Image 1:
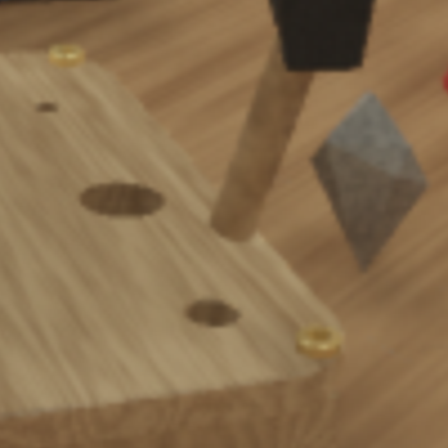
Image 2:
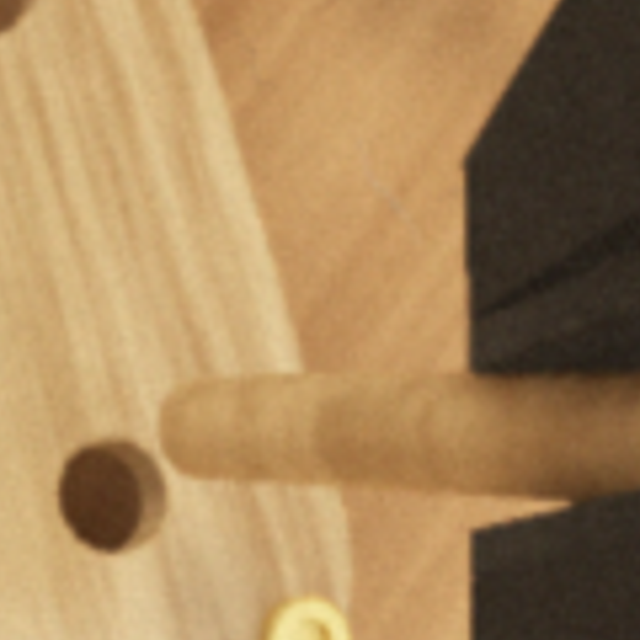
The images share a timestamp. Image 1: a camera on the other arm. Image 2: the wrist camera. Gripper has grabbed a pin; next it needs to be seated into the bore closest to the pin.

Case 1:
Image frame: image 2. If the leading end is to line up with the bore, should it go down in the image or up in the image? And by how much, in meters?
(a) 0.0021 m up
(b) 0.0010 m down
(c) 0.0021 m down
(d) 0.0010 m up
c

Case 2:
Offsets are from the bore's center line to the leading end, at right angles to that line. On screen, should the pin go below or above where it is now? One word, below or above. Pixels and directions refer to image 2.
below

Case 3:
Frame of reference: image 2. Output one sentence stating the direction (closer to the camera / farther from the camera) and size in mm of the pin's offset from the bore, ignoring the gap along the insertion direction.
The pin is 2.5 mm farther from the camera.

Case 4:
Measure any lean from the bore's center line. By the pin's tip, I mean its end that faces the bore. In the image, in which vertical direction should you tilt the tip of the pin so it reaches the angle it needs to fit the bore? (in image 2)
Down

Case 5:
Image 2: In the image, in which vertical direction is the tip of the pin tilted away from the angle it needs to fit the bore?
Up

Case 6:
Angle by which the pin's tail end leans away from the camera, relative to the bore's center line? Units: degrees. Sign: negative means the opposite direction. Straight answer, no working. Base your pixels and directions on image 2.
+11

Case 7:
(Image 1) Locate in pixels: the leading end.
[231, 228]

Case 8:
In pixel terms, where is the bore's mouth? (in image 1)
[213, 312]

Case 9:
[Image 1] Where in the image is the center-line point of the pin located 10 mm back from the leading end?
[259, 152]

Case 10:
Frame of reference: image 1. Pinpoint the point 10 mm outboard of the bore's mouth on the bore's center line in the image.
[218, 231]

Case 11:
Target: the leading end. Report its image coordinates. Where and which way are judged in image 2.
[200, 427]

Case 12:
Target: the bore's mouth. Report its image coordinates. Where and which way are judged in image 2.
[115, 495]

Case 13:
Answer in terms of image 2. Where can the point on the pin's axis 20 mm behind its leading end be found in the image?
[457, 433]

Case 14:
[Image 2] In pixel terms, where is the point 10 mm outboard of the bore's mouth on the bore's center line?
[175, 477]

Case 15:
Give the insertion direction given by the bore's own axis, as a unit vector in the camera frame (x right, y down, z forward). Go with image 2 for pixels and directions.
[-0.37, -0.03, 0.93]

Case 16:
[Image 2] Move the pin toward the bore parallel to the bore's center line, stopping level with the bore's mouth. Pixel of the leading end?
[142, 447]

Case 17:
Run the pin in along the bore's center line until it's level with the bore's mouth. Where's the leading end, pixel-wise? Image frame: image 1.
[225, 301]
